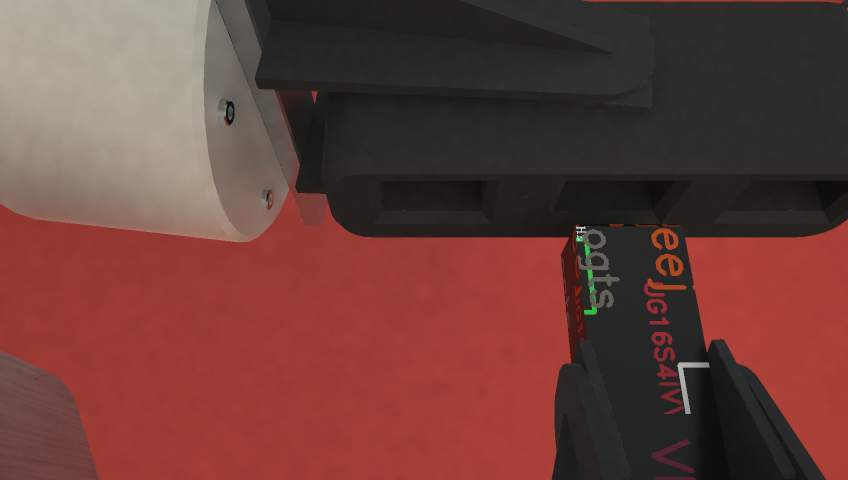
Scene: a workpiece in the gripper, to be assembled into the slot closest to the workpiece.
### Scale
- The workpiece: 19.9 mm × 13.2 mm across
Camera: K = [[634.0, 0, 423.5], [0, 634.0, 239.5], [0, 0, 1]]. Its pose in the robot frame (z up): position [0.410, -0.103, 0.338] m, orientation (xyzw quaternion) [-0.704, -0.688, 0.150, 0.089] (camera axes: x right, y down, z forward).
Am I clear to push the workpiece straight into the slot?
Yes. It's lined up and straight, so push it straight in.
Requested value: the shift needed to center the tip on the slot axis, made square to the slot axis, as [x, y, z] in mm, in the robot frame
[0.0, 0.0, 0.0]
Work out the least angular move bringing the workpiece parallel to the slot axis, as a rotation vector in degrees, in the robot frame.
[0, 0, 0]
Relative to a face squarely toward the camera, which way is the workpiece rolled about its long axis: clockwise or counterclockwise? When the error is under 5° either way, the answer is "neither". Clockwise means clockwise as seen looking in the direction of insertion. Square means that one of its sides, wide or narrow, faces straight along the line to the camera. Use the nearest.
Clockwise
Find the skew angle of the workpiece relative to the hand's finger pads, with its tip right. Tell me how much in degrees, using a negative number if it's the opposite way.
0
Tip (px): (618, 237)
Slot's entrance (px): (613, 203)
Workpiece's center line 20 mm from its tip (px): (632, 337)
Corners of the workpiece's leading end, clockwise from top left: (577, 224), (675, 224), (655, 249), (565, 249)
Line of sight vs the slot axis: 63°
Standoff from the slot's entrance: 7.3 mm
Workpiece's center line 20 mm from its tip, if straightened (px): (632, 337)
